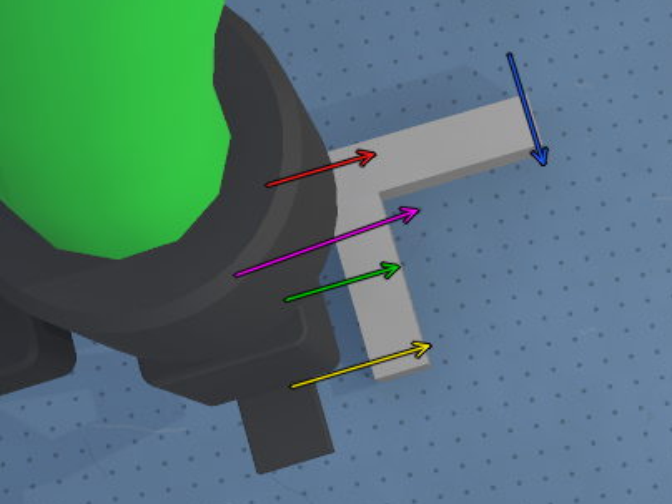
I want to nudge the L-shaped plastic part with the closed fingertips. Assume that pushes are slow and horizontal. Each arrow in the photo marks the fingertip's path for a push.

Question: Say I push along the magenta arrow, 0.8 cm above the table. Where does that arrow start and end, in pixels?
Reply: From [236, 275] to [416, 210]

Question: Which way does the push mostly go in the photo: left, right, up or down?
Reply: right

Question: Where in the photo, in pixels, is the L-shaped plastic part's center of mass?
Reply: [406, 214]

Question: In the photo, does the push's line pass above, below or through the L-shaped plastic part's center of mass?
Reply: Through it

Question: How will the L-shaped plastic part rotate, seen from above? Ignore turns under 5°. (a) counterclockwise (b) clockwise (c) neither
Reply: c
